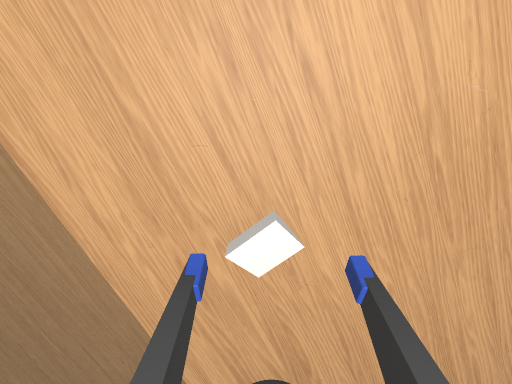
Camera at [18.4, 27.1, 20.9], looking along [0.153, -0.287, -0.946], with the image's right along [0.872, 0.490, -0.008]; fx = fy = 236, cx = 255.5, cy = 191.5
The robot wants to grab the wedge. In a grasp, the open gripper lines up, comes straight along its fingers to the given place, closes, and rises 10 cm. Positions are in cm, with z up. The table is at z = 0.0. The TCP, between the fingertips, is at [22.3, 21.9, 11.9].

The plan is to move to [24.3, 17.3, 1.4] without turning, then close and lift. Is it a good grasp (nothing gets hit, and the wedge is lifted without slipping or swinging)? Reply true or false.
false
